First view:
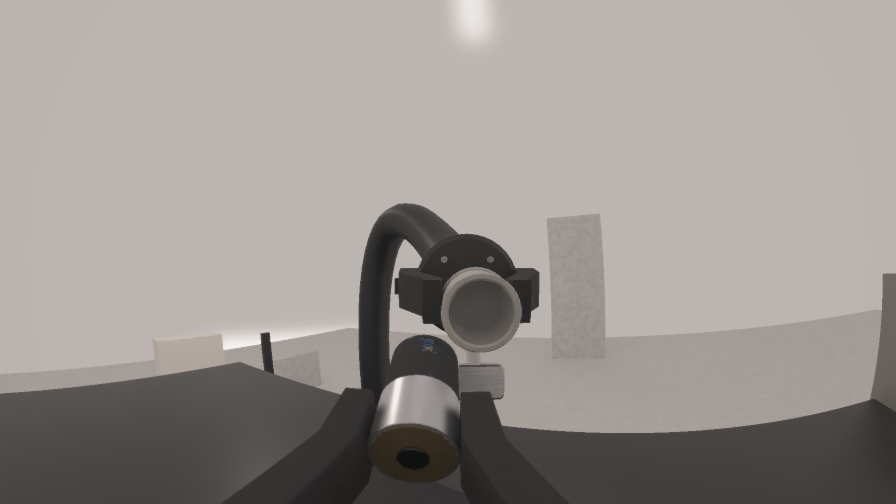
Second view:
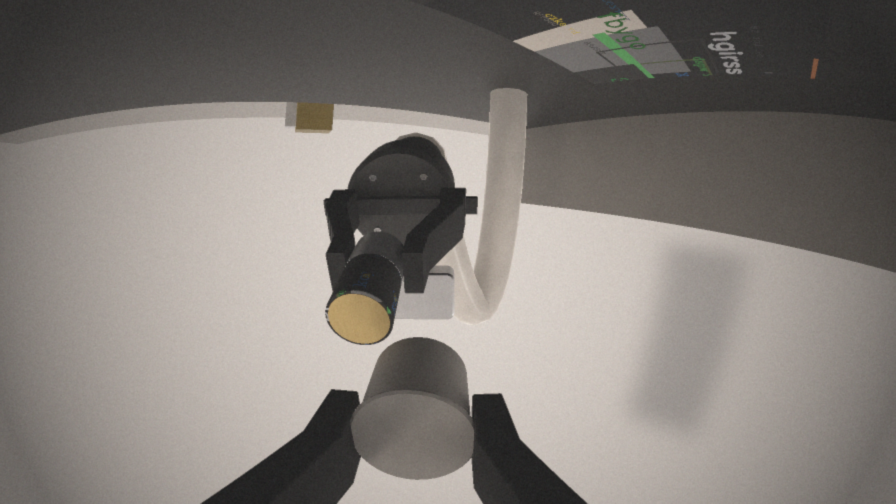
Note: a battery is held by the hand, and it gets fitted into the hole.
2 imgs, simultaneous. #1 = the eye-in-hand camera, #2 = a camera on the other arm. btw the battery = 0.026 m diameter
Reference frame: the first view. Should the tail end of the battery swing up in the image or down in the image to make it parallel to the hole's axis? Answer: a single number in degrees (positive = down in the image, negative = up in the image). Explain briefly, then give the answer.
Tip at (424, 363)
50 mm back along its center line: (413, 456)
If it were straight, that would be at (411, 420)
The difference has a component of 39.3 px down in the image
At about 3.13 px/mm, that's 39.3 / 3.13 = 12.6 mm
Its tail end leans asin(12.6 / 50) = 15° that way, so its tip points up in the image
So: -15
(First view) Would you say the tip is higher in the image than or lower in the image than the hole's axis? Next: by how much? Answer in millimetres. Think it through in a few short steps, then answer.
Tip at (424, 363), hole at (481, 313)
Gap along the axis ≈ 8.0 mm
Pushed straight in, it lands at (426, 357)
Its miss has a component of 43.6 px down in the image
Scale that way ≈ 2.35 px/mm
Offset = 43.6 / 2.35 = 18.6 mm
So: 18.6 mm lower
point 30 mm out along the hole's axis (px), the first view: (490, 328)
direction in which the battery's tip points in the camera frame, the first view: [0.01, -0.24, 0.97]
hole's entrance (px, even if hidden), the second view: (420, 376)
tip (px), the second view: (358, 320)
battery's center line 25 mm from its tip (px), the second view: (370, 283)
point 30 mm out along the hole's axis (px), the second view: (425, 338)
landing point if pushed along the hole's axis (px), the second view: (353, 329)
